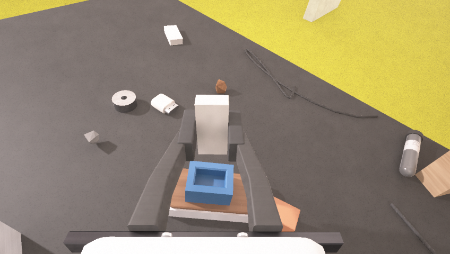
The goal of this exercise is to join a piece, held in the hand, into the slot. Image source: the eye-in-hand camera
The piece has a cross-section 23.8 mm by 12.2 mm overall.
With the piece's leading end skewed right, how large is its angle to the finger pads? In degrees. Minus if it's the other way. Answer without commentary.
0
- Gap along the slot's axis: 3.21 cm
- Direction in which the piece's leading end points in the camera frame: [-0.02, 0.78, 0.63]
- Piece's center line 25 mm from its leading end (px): [212, 127]
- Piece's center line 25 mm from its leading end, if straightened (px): [215, 131]
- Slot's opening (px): [210, 177]
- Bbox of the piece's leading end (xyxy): [199, 144, 226, 154]
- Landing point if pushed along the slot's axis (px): [210, 168]
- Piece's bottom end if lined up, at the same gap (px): [213, 158]

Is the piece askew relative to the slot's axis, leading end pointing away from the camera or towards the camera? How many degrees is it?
9° towards

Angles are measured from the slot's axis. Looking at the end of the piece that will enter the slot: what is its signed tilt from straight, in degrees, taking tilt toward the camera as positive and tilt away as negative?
9°

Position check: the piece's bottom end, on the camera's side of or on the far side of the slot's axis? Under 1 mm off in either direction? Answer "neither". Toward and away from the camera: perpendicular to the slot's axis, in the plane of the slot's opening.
Far side

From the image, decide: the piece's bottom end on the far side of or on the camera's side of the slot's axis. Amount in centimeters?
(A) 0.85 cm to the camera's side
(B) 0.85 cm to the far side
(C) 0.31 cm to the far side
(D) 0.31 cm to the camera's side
B

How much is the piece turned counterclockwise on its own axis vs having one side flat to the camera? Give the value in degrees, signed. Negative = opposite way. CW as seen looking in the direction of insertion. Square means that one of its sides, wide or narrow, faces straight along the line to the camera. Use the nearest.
-3
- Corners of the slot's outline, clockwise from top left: [196, 167], [226, 170], [225, 186], [194, 183]
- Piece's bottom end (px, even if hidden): [212, 149]
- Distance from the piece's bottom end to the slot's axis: 0.87 cm
